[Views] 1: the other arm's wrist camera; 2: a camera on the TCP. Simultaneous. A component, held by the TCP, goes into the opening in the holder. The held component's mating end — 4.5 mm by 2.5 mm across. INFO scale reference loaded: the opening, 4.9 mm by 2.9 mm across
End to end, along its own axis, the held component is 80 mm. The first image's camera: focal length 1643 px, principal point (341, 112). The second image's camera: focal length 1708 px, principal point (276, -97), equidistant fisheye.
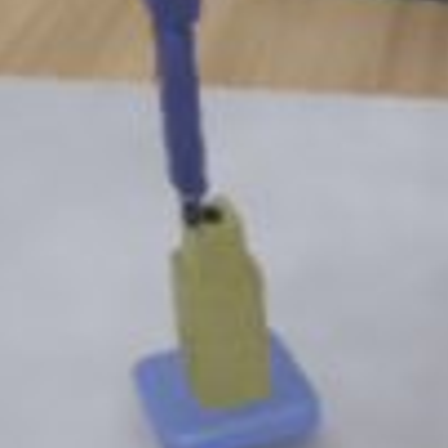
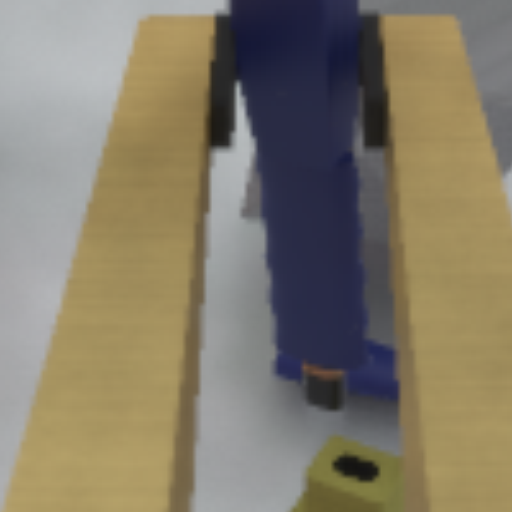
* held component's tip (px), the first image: (191, 219)
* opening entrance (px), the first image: (211, 214)
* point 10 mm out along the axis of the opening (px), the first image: (206, 149)
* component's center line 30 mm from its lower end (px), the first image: (171, 17)
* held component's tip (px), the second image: (325, 401)
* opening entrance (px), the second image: (356, 468)
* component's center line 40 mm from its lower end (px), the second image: (298, 63)
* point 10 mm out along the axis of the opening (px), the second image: (358, 399)
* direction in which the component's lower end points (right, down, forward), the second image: [0.07, 0.91, 0.40]
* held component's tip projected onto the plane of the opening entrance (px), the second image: (325, 424)
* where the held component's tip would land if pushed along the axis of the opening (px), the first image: (193, 241)
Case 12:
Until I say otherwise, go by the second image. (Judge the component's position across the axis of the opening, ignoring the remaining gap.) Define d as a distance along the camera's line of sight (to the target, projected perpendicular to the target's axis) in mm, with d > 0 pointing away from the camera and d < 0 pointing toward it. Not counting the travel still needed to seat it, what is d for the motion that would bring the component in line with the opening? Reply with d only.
-6.3
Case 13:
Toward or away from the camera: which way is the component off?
Away from the camera
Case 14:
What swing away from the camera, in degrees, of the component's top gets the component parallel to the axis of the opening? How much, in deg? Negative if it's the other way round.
-4
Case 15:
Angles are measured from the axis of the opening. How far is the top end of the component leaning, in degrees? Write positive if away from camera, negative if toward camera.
+4°
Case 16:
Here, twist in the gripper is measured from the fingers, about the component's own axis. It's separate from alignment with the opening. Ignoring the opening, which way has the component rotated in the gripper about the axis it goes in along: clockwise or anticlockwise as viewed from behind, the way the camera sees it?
clockwise
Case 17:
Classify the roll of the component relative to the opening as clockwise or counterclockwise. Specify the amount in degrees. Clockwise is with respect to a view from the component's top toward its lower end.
Unclear from this view: somewhere between 22 degrees clockwise and 16 degrees counterclockwise. A closer look or another angle would help.
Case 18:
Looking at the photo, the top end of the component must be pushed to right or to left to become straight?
right
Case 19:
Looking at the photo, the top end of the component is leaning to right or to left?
left
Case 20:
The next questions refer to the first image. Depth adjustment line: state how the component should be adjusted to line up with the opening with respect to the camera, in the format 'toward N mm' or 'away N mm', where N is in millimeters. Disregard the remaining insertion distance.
away 6.5 mm
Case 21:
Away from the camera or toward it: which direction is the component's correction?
Away from the camera.
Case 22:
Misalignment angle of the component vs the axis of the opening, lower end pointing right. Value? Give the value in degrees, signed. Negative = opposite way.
1
